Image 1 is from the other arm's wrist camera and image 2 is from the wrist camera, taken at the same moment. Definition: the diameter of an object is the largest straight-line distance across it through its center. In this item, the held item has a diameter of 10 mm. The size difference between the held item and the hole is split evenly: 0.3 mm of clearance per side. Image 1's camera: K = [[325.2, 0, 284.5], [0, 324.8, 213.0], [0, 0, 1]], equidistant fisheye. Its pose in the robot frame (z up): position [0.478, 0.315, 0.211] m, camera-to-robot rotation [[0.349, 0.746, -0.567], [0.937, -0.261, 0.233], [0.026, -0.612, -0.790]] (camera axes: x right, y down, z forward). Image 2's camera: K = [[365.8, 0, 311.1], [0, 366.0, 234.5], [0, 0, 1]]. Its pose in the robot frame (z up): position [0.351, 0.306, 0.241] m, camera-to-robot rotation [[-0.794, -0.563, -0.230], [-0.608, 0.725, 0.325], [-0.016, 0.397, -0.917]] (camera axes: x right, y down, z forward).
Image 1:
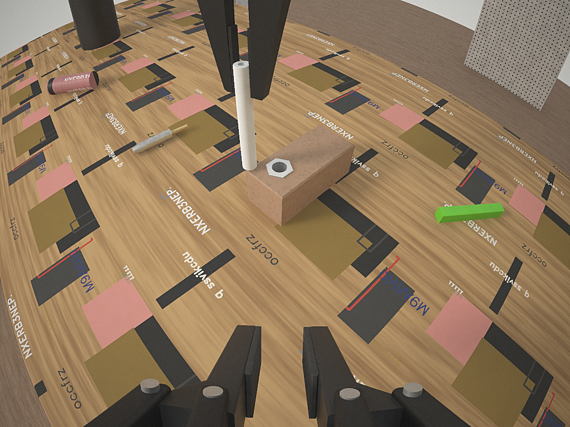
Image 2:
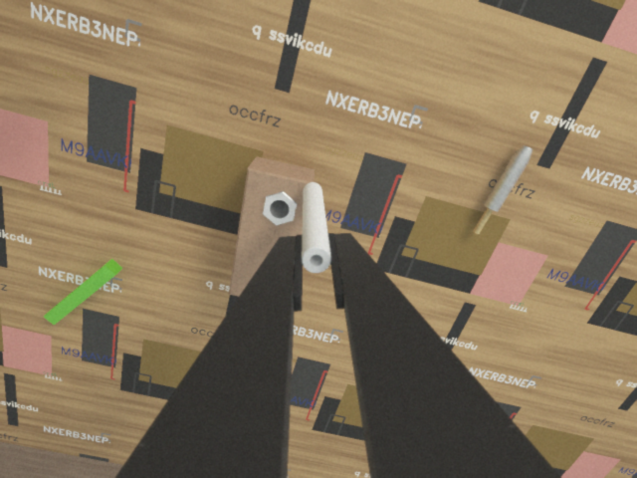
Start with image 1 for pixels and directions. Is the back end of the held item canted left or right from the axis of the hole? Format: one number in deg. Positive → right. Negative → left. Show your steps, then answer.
Leading end at (249, 165)
50 mm back along its center line: (244, 103)
If it were straight, that would be at (245, 104)
The difference has a component of 1.1 px left
At about 1.7 px/mm, that's 1.1 / 1.7 = 0.6 mm
Its back end leans asin(0.6 / 50) = 1° that way, so its leading end points right
=> -1

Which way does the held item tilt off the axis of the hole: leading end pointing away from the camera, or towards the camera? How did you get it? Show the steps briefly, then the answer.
Leading end at (249, 165)
50 mm back along its center line: (244, 103)
If it were straight, that would be at (245, 104)
The difference has a component of 1.6 px away from the camera
At about 0.91 px/mm, that's 1.6 / 0.91 = 1.8 mm
Its back end leans asin(1.8 / 50) = 2° that way, so its leading end points towards the camera
=> Towards

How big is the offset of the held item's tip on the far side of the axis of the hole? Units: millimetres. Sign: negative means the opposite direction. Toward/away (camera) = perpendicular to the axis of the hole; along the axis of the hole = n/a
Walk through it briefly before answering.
Image 1: leading end at (249, 165), hole at (279, 167)
Image 2: leading end at (312, 191), hole at (279, 209)
Let g be the gap along the axis, d the offset away from image 1's camera, and s the offset to the right in image 1
s ≈ -20.4 mm
In image 1 it looks 0.9 mm out along the axis: 0.72 g + 0.69 d + 0.04 s = 0.9
In image 2 it looks 14.0 mm across the axis (right is positive): 0.8 d - 0.6 s = 14.0
Solving: g = 0.3 mm, d = 2.2 mm
=> 2.2
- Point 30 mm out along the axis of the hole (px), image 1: (280, 132)
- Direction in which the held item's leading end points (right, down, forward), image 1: [-0.01, 0.64, 0.77]
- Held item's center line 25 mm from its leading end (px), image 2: (313, 208)
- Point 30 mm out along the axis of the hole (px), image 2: (273, 230)
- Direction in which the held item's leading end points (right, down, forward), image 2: [-0.01, -0.42, 0.91]
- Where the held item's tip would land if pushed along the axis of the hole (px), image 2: (312, 191)
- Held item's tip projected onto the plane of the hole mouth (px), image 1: (249, 165)

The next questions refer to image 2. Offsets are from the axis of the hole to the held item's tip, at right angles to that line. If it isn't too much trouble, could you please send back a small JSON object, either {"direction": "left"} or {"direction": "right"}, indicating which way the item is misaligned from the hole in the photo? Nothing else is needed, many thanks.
{"direction": "right"}

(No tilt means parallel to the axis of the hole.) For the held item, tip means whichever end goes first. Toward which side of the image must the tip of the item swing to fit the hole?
Right

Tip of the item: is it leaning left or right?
Left.
